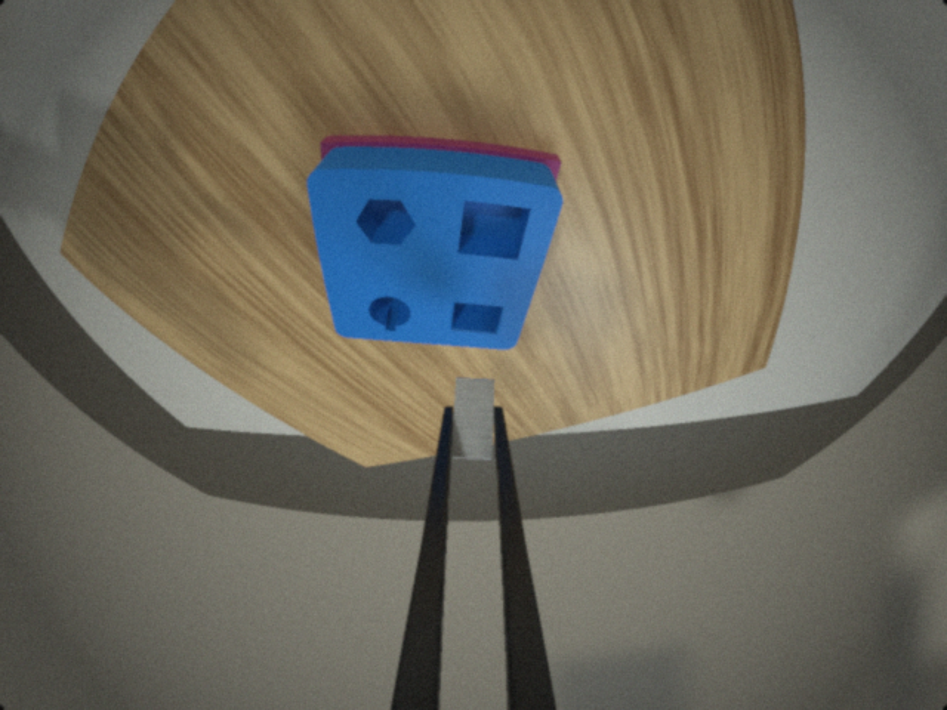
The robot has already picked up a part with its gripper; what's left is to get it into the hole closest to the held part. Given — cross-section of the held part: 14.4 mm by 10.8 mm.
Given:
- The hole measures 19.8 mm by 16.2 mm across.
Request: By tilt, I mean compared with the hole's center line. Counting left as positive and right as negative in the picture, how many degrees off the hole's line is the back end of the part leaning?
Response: 3°
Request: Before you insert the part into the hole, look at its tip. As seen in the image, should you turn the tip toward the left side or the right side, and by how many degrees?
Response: The left side, 3 degrees
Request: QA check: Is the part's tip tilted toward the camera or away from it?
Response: The tip is tilted 20° toward the camera.
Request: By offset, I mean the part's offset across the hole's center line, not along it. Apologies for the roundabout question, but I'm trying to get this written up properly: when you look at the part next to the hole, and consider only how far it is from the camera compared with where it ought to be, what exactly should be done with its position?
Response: Move it closer to the camera
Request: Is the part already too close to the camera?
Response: No
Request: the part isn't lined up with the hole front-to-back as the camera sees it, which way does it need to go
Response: forward, toward the camera
